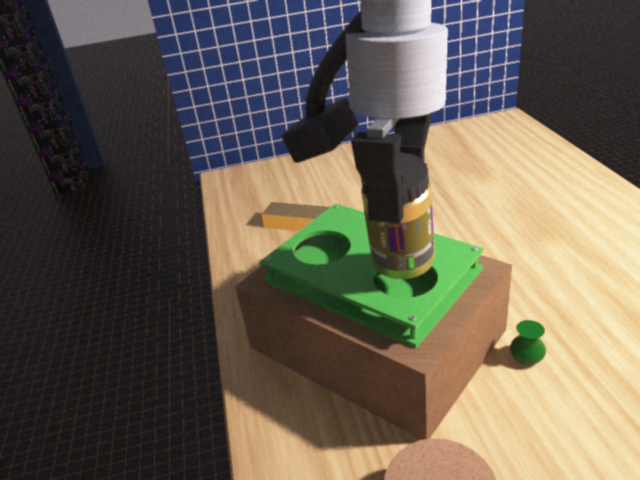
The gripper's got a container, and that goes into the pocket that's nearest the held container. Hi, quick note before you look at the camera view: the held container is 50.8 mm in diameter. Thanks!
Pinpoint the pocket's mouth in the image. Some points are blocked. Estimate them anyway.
[405, 276]
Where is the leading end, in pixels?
[403, 258]
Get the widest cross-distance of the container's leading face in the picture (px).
58 px
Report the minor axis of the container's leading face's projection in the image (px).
40 px
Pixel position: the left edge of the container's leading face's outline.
[374, 260]
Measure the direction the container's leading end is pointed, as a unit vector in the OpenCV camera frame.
[0.17, 0.74, 0.65]
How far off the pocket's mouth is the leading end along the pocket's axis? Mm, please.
13 mm
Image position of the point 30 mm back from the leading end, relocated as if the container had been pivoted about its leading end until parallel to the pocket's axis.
[401, 227]
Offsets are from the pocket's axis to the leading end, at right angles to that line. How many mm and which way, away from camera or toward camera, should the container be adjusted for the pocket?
8 mm toward the camera.
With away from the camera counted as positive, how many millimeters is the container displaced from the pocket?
8 mm
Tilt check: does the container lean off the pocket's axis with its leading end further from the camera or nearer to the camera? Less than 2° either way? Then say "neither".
further
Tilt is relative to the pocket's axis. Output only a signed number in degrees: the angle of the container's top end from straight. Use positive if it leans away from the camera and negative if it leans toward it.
-8
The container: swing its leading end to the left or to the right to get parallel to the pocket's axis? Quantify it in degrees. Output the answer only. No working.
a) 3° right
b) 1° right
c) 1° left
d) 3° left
d
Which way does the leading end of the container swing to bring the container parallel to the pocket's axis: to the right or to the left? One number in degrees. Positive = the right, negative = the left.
-3
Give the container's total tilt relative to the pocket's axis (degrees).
8°
